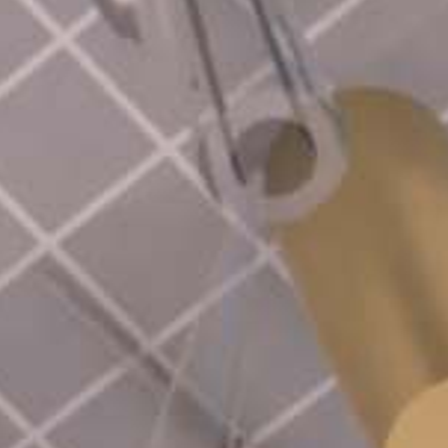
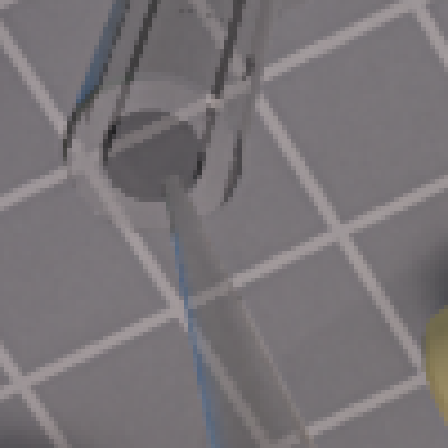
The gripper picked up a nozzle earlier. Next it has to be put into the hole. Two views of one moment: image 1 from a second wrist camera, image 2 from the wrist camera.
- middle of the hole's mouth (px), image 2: (152,156)
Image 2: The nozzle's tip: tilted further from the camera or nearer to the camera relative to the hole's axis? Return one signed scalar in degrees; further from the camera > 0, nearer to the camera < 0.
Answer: +8
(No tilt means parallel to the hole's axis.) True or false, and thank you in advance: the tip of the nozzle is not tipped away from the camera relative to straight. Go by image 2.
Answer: False
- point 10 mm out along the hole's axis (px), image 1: (291,210)
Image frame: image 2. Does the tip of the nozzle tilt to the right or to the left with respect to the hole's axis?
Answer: left
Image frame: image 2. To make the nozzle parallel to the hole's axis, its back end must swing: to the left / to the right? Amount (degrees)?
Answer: left, 14 degrees
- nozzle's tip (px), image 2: (172,183)
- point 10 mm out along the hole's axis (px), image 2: (130,227)
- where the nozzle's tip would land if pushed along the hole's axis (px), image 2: (178,160)
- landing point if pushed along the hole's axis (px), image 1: (251,159)
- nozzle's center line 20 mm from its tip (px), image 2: (216,318)
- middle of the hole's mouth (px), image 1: (274,157)
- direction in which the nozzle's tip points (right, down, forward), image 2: [-0.27, -0.24, 0.93]
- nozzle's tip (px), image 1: (257,176)
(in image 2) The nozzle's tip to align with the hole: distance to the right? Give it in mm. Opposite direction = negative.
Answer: -1.8
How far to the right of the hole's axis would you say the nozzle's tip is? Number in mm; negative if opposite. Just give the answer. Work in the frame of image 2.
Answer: +1.8
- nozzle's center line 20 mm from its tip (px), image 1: (222,318)
